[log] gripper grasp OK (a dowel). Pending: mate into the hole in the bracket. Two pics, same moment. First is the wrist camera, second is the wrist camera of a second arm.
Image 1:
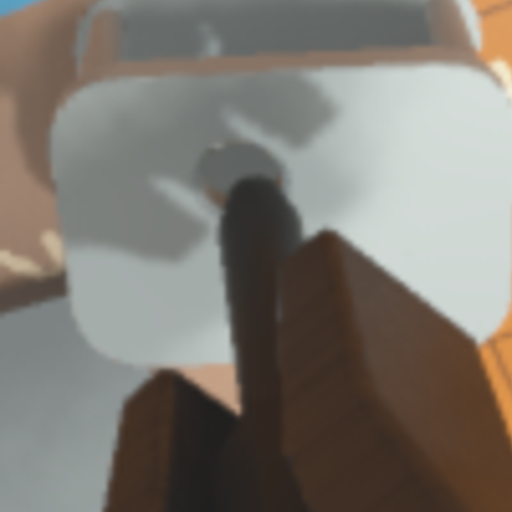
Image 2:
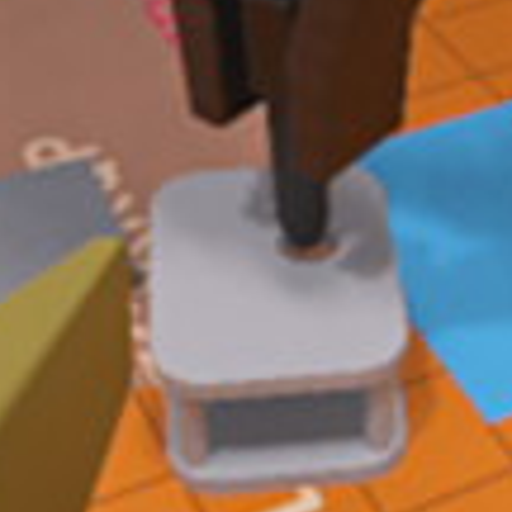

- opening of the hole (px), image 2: (308, 241)
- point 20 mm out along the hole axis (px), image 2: (304, 155)
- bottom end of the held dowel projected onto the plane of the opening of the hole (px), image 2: (305, 247)
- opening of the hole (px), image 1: (240, 182)
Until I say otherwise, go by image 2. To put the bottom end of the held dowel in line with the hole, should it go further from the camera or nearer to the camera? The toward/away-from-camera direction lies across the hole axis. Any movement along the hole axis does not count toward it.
further
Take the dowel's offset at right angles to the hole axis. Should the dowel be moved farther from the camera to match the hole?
Yes
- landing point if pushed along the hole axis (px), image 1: (254, 186)
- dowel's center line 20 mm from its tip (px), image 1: (275, 312)
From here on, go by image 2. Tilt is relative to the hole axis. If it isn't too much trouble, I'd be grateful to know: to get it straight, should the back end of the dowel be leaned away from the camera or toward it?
Away
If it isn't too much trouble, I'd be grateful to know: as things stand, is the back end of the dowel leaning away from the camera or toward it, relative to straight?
Toward
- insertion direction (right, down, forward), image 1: [0.03, -0.40, 0.92]
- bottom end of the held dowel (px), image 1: (254, 199)
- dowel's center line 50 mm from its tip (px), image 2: (287, 16)
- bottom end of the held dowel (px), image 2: (304, 236)
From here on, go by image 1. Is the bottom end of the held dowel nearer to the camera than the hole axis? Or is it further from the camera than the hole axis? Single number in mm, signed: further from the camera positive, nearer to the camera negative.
1
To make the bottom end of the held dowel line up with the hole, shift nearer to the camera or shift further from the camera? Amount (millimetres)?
nearer, 1 mm
